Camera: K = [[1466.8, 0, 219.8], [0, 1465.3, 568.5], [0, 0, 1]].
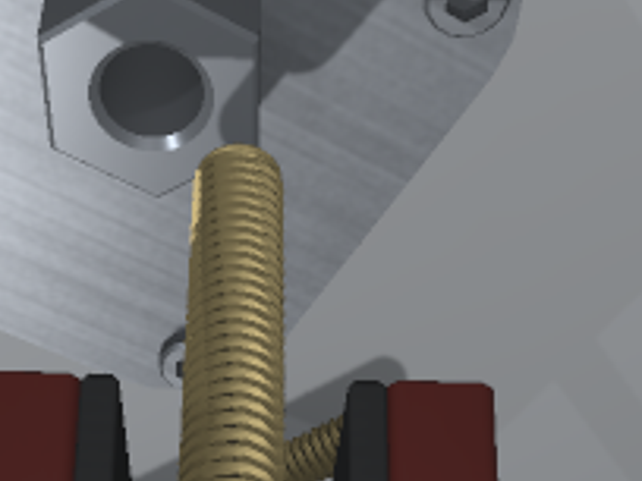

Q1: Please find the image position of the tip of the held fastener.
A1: x=238, y=179

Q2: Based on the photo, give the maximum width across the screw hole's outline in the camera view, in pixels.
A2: 106 px

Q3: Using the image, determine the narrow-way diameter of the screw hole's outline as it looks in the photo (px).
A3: 92 px

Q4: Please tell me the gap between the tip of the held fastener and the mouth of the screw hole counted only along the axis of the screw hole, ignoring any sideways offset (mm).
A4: 3.2 mm

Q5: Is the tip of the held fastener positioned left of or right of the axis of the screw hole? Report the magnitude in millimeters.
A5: Right, 6.0 mm

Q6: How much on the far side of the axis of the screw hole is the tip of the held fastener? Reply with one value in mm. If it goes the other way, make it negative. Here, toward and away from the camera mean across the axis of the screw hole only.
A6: +3.6

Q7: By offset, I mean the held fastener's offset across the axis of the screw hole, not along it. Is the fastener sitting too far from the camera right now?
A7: Yes

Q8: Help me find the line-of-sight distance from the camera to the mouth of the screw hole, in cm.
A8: 10.1 cm

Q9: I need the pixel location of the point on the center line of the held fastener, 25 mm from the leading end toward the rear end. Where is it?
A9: x=232, y=452

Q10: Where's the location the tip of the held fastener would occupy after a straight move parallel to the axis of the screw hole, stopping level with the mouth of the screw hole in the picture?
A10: x=239, y=150
